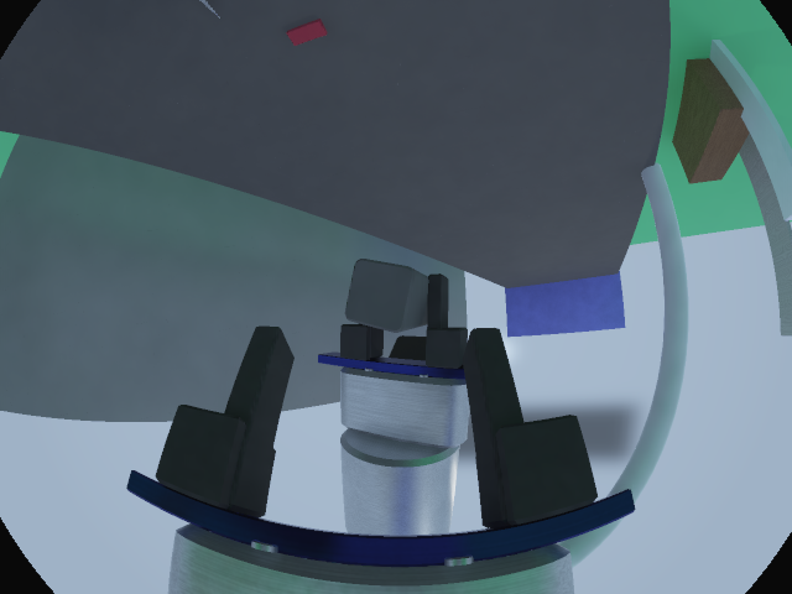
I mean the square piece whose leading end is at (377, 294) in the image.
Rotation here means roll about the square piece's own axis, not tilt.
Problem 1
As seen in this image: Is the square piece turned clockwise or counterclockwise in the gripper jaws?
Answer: clockwise

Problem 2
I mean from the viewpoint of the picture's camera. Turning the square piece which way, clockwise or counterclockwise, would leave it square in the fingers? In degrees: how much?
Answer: counterclockwise, 11.6°
